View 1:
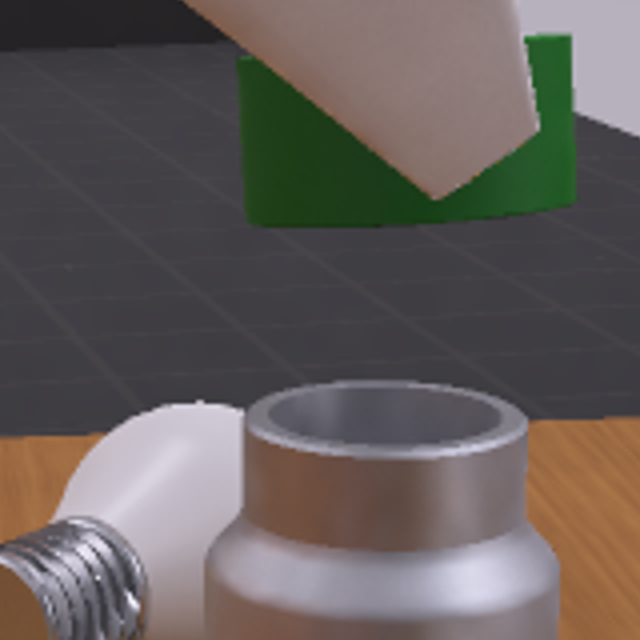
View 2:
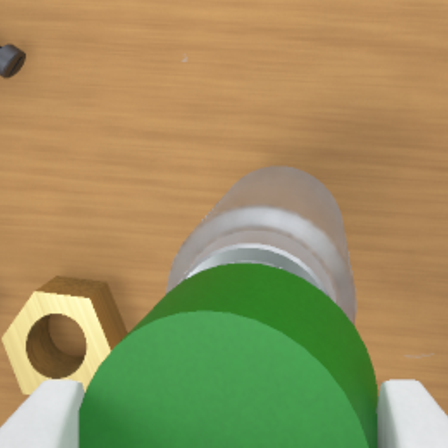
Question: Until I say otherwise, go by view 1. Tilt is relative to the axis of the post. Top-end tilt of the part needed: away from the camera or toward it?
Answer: The top end needs tilting 6° toward the camera.

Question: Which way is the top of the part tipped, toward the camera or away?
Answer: away

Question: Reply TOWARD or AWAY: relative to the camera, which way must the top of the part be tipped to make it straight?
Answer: TOWARD

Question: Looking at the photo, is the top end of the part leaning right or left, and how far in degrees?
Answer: Left, 4°

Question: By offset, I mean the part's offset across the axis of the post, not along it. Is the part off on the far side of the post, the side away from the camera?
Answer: No

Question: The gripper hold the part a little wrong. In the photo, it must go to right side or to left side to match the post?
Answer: Left side

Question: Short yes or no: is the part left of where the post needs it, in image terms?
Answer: No

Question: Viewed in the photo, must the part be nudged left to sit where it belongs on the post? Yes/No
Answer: Yes
